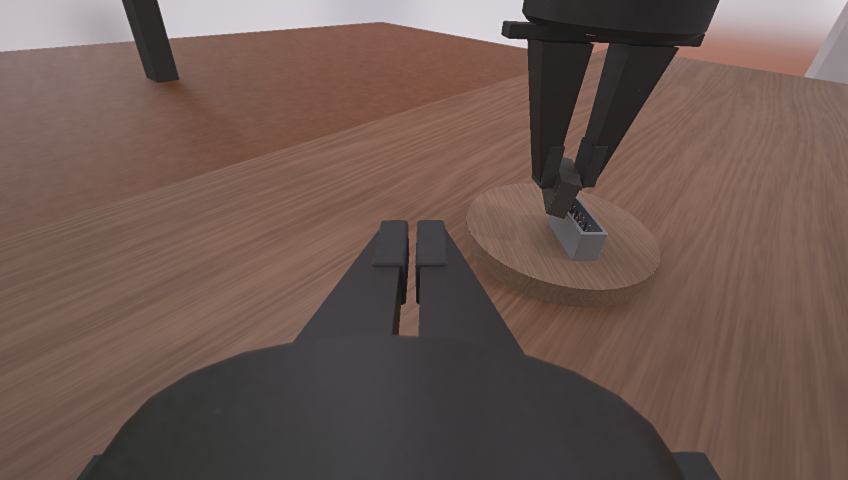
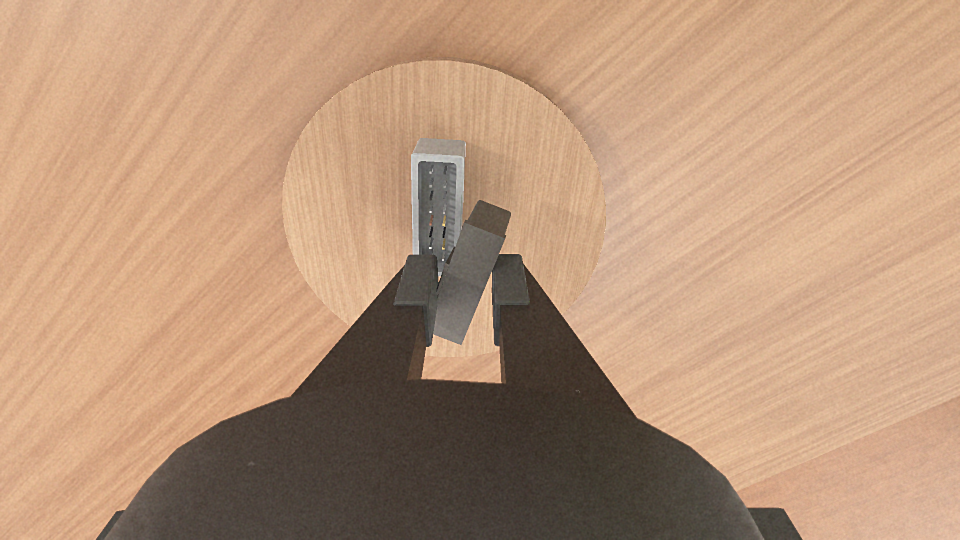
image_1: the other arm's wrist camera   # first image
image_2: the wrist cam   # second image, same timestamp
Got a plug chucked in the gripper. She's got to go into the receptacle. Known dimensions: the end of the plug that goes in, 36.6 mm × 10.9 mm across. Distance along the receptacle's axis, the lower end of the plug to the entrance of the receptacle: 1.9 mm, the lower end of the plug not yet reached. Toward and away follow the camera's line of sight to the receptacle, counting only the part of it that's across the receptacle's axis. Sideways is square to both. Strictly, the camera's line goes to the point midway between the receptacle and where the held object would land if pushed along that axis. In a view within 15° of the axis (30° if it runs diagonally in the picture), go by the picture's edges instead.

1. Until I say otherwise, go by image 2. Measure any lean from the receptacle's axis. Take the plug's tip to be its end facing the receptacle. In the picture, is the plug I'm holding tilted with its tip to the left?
No
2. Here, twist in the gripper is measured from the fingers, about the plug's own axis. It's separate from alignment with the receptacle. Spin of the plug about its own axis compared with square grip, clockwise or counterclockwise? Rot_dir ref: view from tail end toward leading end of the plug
Clockwise
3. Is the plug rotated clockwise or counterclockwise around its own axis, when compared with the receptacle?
Clockwise
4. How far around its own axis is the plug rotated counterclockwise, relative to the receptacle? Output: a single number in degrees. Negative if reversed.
-15
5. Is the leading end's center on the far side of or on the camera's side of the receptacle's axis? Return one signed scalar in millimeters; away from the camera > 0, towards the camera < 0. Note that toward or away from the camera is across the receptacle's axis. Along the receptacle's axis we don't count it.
+10
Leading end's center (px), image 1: (551, 201)
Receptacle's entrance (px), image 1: (579, 213)
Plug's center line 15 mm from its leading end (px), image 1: (562, 178)
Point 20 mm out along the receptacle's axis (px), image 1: (589, 181)
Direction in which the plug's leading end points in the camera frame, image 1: [-0.24, 0.80, 0.56]
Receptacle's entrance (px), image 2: (436, 220)
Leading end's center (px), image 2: (476, 255)
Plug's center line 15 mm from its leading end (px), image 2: (466, 278)
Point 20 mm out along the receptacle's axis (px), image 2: (430, 250)
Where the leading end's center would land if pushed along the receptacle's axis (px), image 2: (476, 252)
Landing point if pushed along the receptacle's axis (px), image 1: (551, 203)
